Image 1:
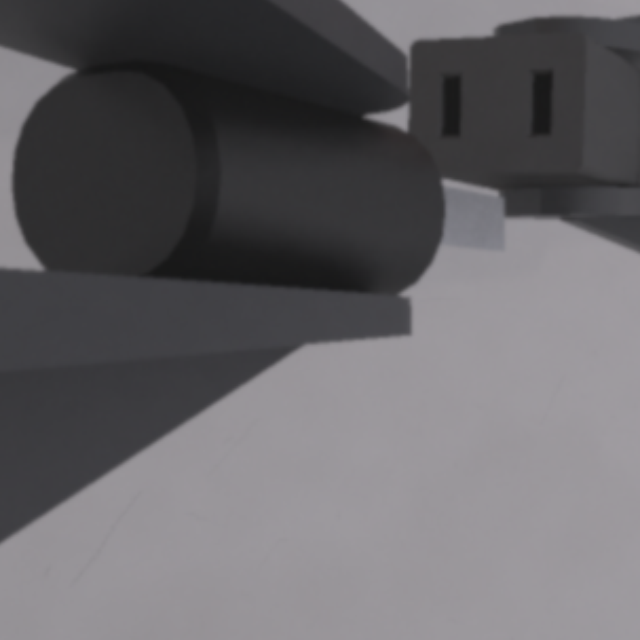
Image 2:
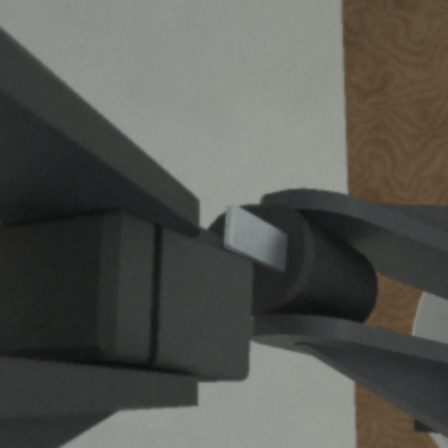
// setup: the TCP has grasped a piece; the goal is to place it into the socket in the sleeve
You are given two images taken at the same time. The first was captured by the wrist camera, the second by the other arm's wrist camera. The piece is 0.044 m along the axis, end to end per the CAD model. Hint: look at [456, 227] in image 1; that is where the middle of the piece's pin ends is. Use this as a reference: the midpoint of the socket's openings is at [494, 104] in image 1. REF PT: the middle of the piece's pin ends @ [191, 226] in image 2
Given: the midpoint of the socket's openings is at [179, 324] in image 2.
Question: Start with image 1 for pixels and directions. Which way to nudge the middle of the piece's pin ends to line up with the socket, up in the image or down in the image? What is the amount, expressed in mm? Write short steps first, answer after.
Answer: Tip at [456, 227], socket at [494, 104]
Gap along the axis ≈ 4.1 mm
Pushed straight in, it lands at [475, 229]
Its miss has a component of 126.3 px down in the image
Scale that way ≈ 8.04 px/mm
Offset = 126.3 / 8.04 = 15.7 mm
Final answer: Up, 15.7 mm
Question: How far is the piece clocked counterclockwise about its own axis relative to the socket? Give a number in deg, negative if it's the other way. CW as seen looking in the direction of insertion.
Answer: 3
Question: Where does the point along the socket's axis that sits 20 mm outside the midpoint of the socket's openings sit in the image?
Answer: [392, 65]
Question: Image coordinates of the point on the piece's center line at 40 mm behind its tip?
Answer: [150, 184]
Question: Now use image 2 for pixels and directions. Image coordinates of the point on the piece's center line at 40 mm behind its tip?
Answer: [318, 287]
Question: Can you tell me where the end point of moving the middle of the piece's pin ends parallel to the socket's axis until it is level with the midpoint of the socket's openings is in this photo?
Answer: [171, 218]
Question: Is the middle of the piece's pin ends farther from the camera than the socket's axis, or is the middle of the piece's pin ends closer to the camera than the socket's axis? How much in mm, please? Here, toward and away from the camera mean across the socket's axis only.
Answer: Farther, 7.1 mm
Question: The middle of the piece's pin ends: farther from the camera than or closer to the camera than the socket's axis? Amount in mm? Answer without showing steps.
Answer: Farther, 7.1 mm
